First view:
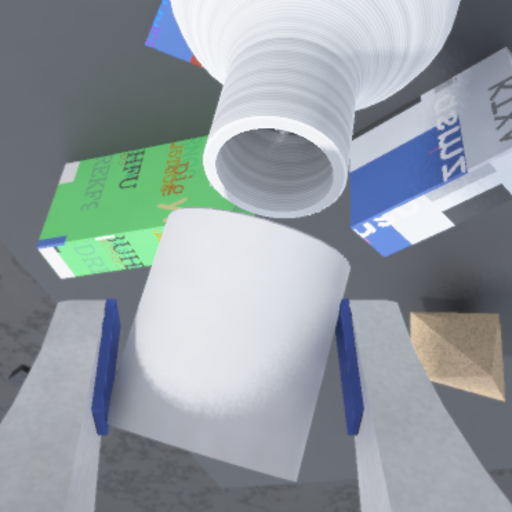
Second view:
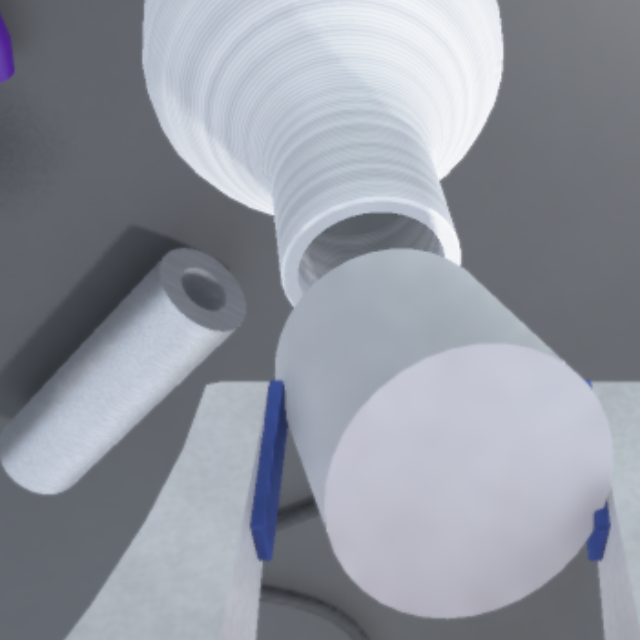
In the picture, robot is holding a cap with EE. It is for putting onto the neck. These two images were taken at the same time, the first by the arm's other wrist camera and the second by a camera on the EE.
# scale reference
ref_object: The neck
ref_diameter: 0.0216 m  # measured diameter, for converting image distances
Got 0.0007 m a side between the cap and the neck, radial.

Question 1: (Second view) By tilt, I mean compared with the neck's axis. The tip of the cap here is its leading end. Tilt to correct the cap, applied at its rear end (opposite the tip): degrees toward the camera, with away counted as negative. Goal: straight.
-22.3°
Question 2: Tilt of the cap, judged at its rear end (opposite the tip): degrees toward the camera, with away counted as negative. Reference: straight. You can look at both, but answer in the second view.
22.3°
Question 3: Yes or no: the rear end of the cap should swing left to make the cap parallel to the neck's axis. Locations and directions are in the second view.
yes
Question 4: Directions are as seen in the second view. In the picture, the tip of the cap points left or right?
left
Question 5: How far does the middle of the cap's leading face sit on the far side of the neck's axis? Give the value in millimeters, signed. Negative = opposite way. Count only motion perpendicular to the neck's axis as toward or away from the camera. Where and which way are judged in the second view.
0.7
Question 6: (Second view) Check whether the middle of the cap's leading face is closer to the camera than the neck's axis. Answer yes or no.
no
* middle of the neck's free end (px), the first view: [273, 172]
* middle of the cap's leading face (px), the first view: [258, 243]
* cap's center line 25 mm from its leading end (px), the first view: [205, 426]
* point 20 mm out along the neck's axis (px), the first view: [251, 280]
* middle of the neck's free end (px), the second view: [372, 270]
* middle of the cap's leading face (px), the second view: [391, 360]
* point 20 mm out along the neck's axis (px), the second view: [399, 396]
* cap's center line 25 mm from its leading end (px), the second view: [463, 468]
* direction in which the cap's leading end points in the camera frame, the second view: [-0.28, -0.28, 0.92]
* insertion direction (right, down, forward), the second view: [-0.18, -0.65, 0.74]
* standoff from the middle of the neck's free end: 14.1 mm
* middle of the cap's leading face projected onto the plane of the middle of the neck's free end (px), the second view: [373, 275]
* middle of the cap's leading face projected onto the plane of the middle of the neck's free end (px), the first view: [273, 169]
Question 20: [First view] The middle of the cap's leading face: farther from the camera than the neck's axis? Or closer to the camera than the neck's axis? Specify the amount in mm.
closer, 0.7 mm
